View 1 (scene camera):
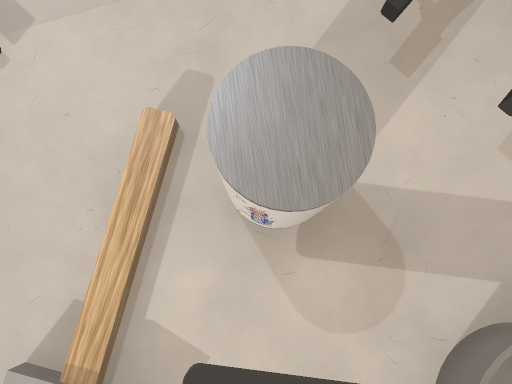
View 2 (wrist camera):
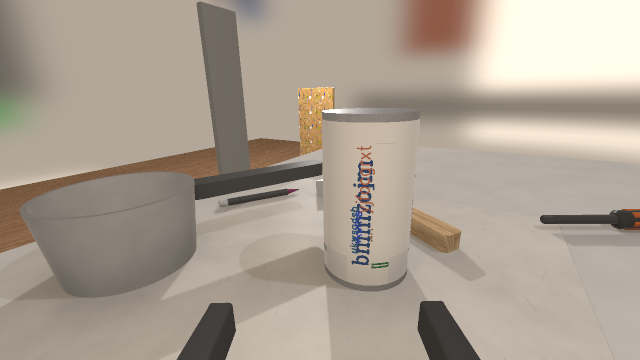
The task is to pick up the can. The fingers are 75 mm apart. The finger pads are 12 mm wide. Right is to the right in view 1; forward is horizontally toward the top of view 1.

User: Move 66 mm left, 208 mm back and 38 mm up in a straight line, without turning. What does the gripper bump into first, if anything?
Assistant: The can
